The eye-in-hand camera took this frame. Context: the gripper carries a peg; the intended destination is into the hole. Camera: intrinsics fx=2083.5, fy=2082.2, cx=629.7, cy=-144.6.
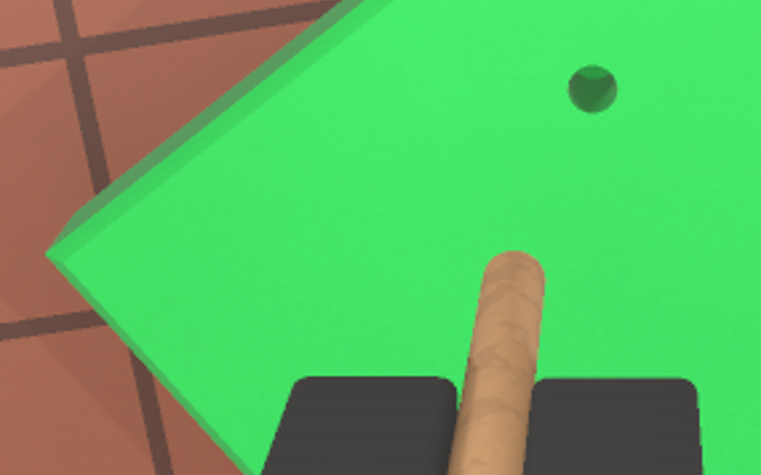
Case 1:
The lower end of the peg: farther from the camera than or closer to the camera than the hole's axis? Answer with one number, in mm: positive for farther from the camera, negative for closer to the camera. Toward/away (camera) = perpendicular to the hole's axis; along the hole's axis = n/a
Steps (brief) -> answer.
Leading end at (514, 280), hole at (592, 89)
Gap along the axis ≈ 47.9 mm
Pushed straight in, it lands at (541, 76)
Its miss has a component of 8.1 px closer to the camera
Scale that way ≈ 10.49 px/mm
Offset = 8.1 / 10.49 = 0.8 mm
Final answer: -0.8
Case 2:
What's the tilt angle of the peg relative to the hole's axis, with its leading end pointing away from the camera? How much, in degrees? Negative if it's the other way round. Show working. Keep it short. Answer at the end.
If it were straight, the peg would be seen about 23° from end-on
It's seen about 23° from end-on
Its back end leans 23 - 23 = 0°
Final answer: 0
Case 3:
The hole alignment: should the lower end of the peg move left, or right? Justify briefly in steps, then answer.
Leading end at (514, 280), hole at (592, 89)
Gap along the axis ≈ 47.9 mm
Pushed straight in, it lands at (541, 76)
Its miss has a component of 52.2 px left
Scale that way ≈ 10.92 px/mm
Offset = 52.2 / 10.92 = 4.8 mm
Final answer: Right
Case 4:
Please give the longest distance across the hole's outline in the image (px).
50 px
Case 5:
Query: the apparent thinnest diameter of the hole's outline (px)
47 px
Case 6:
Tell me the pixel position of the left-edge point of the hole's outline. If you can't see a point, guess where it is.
(567, 87)
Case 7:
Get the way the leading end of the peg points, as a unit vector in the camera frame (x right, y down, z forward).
[0.00, -0.19, 0.98]
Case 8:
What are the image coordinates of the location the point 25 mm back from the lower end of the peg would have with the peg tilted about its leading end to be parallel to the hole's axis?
(491, 450)
